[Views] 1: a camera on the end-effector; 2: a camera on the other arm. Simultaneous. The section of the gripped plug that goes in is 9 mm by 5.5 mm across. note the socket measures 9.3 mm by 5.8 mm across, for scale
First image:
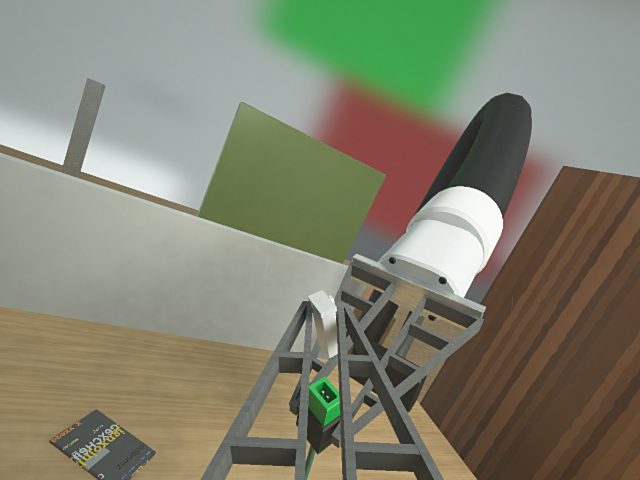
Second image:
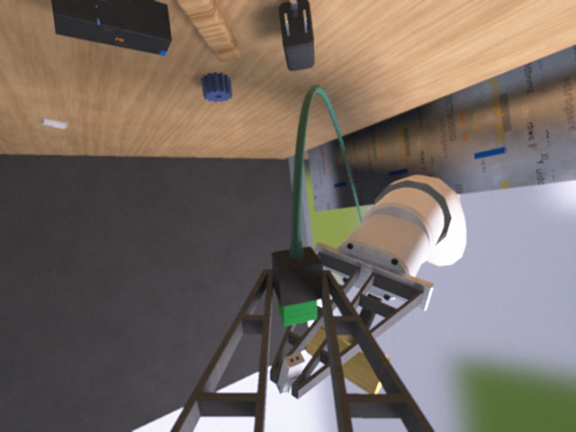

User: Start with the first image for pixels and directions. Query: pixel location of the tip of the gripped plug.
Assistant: (329, 347)

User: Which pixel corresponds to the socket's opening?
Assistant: (325, 392)

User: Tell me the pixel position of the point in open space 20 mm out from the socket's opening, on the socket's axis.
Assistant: (333, 359)

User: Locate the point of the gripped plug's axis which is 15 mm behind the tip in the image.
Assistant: (324, 320)

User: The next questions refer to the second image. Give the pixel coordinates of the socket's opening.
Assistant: (297, 315)

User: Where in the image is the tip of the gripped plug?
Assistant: (294, 359)

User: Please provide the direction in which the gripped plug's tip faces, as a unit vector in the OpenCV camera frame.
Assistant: [0.15, -0.82, -0.55]

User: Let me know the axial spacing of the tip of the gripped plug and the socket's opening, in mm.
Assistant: 27.8

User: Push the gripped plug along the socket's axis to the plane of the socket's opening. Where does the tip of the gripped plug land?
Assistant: (293, 311)

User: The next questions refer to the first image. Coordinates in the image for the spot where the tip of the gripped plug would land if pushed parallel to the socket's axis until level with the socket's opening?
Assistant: (319, 394)

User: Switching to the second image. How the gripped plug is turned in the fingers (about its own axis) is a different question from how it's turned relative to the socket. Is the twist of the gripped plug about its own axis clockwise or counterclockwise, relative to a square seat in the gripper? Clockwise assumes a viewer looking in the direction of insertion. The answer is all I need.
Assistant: counterclockwise

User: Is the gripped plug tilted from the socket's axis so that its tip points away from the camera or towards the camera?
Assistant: towards

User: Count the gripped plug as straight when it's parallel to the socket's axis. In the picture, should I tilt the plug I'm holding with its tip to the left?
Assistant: Yes

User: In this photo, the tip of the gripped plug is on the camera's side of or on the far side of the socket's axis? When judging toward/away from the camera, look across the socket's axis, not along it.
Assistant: far side

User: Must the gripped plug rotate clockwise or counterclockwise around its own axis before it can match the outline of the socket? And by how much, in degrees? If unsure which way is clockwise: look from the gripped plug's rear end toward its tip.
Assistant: 13° counterclockwise

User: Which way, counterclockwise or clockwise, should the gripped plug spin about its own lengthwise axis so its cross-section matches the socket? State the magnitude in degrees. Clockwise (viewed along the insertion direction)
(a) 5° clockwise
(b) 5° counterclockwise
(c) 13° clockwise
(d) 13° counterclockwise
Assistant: d

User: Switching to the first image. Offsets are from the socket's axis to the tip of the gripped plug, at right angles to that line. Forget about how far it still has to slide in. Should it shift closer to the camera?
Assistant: No
